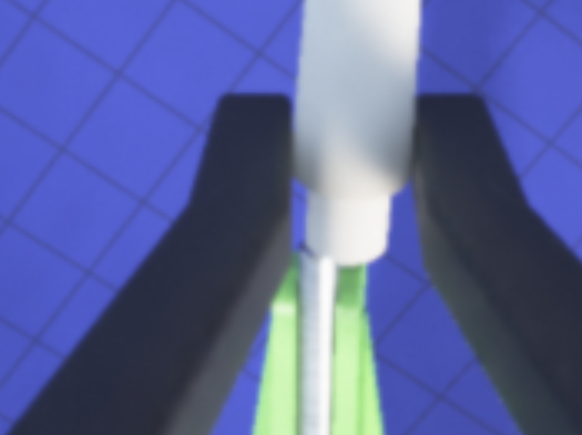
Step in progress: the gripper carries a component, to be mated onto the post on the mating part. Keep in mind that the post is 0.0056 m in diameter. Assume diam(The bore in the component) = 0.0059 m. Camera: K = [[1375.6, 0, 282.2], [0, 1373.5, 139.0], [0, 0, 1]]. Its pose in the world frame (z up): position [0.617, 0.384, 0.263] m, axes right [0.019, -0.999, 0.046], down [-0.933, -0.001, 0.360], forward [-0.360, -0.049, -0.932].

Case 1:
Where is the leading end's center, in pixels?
(345, 242)
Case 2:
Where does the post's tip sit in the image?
(318, 246)
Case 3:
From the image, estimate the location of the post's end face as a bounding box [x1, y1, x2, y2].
[297, 234, 339, 257]
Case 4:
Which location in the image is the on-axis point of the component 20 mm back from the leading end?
(354, 105)
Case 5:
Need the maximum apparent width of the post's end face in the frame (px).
43
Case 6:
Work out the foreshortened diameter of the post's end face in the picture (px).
23
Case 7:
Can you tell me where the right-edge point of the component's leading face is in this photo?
(385, 244)
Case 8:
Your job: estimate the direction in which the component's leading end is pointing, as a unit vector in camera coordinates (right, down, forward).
[-0.04, 0.88, 0.48]
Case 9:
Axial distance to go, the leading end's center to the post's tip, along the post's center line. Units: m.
0.002 m
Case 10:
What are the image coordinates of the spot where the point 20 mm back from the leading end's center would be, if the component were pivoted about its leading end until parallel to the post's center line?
(348, 104)
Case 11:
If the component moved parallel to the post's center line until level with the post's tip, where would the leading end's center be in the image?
(344, 257)
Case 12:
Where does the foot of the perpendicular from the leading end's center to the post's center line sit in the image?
(318, 231)
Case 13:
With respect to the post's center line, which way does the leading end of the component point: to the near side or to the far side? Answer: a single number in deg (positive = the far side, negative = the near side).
1
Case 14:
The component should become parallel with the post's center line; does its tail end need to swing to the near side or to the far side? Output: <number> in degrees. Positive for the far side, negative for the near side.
1
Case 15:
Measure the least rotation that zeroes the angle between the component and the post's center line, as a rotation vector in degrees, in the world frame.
[0, 1, 2]
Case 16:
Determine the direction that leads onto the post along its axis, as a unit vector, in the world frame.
[-0.99, -0.03, -0.12]
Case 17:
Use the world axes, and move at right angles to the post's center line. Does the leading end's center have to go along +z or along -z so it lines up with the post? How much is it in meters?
0.003 m -z
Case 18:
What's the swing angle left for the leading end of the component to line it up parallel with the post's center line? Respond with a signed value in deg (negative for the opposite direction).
-2
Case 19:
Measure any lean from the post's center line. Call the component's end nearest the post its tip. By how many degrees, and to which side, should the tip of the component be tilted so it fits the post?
2° to the right
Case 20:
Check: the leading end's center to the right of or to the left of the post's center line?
right
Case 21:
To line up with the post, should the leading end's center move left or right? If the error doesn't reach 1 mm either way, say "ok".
left
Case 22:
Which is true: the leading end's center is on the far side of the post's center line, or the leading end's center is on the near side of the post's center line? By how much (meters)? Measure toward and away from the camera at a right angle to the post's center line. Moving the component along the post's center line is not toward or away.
0.003 m to the near side
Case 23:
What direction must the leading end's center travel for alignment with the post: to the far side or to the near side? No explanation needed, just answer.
far side
